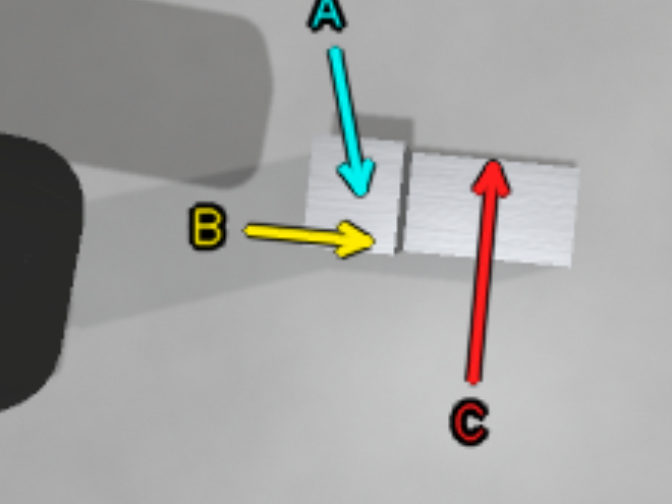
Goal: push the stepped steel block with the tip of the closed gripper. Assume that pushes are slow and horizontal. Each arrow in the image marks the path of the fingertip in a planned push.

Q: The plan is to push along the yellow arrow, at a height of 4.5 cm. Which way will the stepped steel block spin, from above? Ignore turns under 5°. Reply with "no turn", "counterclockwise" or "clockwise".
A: counterclockwise
